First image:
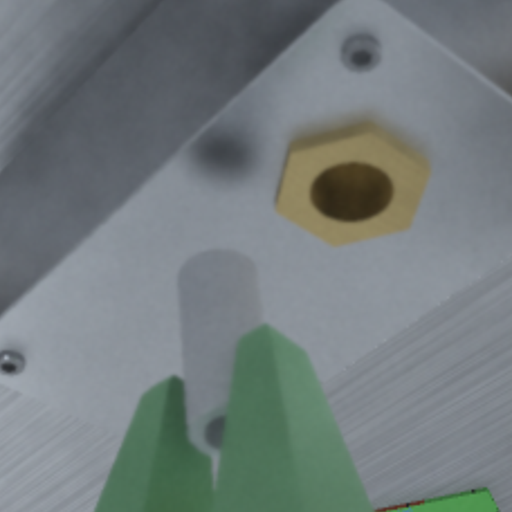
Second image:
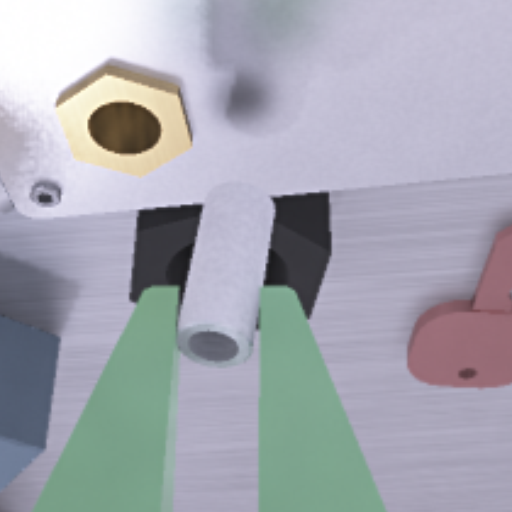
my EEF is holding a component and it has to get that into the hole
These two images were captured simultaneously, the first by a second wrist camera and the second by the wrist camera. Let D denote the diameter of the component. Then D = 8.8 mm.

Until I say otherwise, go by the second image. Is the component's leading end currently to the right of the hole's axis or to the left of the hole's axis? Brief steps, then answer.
Tip at (239, 206), hole at (124, 128)
Gap along the axis ≈ 7.9 mm
Pushed straight in, it lands at (240, 161)
Its miss has a component of 117.7 px to the right
Scale that way ≈ 7.91 px/mm
Offset = 117.7 / 7.91 = 14.9 mm
Answer: Right
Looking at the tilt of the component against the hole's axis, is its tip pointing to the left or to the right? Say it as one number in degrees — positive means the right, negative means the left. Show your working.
Tip at (239, 206)
20 mm back along its center line: (215, 335)
If it were straight, that would be at (236, 337)
The difference has a component of 21.5 px to the left
At about 8.79 px/mm, that's 21.5 / 8.79 = 2.4 mm
Its rear end leans asin(2.4 / 20) = 7° that way, so its tip points to the right
Answer: 7
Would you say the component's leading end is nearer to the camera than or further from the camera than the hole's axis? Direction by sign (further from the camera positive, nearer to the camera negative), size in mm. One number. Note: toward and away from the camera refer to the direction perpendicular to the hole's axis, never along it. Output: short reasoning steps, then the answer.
The second image: tip at (239, 206), hole at (124, 128)
The first image: tip at (218, 278), hole at (351, 192)
Let g be the gap along the axis, d the offset away from the second image's camera, and s the offset to the right in the second image
s ≈ 14.9 mm
In the second image it looks 7.7 mm out along the axis: 0.7 g + 0.71 d - 0.05 s = 7.7
In the first image it looks 8.4 mm out along the axis: 0.71 g - 0.61 d + 0.36 s = 8.4
Solving: g = 7.8 mm, d = 4.2 mm
Answer: 4.2
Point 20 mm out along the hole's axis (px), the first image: (358, 335)
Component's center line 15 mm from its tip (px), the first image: (228, 382)
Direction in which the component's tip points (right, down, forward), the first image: [-0.10, -0.74, 0.67]
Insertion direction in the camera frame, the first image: [0.00, -0.79, 0.61]
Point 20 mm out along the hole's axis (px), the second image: (111, 251)
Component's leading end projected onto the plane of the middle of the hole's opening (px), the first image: (220, 225)
